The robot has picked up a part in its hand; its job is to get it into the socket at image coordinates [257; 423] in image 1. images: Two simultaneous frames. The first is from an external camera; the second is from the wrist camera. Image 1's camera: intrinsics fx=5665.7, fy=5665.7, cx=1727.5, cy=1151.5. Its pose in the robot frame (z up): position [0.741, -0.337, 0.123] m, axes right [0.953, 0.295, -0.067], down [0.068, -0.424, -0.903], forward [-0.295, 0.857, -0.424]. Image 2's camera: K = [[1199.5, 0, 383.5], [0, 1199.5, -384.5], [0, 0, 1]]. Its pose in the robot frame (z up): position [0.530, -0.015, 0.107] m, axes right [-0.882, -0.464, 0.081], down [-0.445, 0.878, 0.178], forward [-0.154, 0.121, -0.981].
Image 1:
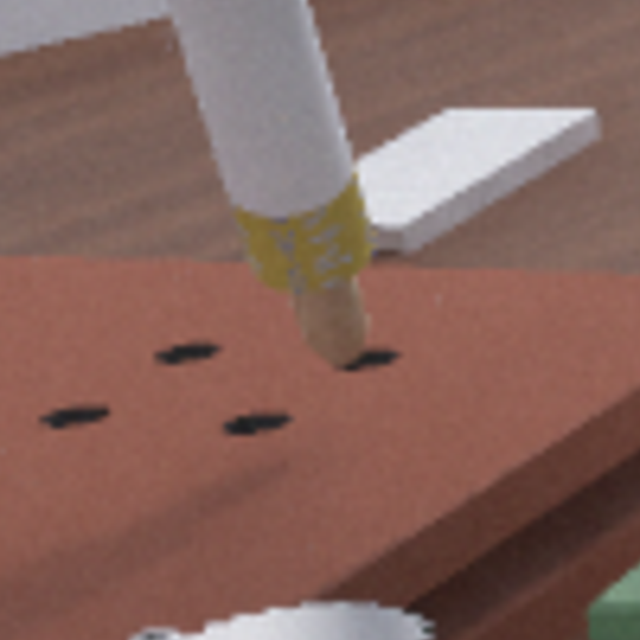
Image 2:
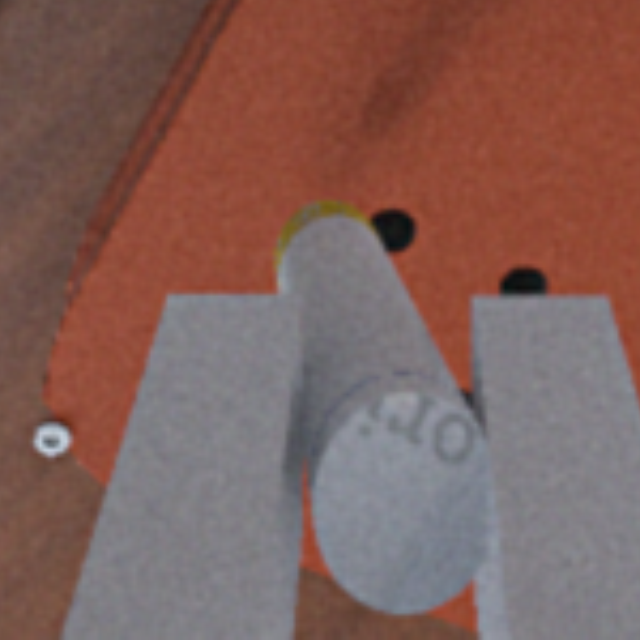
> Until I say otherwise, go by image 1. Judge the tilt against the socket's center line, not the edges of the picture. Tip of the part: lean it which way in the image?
Left
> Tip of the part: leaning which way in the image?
Right
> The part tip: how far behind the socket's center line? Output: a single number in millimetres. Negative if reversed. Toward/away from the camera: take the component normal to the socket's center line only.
-6.5
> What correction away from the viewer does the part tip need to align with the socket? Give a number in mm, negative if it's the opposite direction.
6.5
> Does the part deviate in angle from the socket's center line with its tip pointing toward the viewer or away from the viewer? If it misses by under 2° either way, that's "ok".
away
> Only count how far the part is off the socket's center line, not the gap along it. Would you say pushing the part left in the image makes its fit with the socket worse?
No
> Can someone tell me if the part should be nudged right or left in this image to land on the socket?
It should be nudged left.
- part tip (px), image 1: (342, 352)
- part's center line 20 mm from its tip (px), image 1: (288, 170)
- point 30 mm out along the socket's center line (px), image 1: (192, 76)
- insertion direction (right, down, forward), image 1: [0.07, 0.90, 0.42]
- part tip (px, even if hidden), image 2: (319, 231)
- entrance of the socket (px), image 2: (391, 231)
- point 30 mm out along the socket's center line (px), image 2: (419, 454)
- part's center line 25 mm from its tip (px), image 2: (338, 291)
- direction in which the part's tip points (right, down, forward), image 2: [-0.12, 0.28, 0.95]
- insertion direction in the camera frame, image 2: [-0.08, -0.18, 0.98]
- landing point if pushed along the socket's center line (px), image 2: (317, 190)
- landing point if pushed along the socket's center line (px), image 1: (356, 431)
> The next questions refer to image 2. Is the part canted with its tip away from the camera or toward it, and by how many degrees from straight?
Tip away from the camera, 26°
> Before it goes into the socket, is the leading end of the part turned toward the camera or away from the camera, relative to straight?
away
